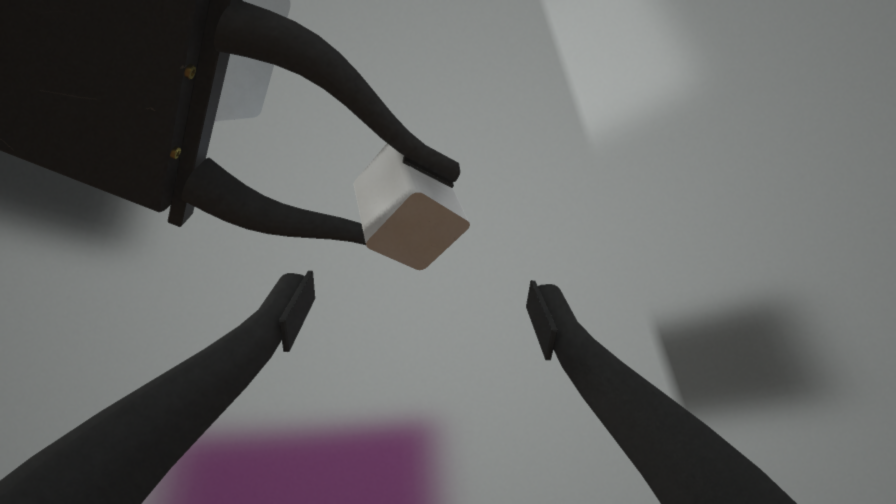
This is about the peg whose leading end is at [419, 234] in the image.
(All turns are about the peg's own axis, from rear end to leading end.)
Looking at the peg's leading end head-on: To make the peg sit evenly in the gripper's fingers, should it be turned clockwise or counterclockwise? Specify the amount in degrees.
13.8° counterclockwise
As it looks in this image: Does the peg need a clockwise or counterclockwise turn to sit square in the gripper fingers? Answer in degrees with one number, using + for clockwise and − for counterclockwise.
-13.8
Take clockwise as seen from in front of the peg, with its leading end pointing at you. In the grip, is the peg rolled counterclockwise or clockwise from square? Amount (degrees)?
13.8° clockwise
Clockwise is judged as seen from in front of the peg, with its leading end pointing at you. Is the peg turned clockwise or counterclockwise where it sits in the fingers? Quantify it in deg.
13.8° clockwise
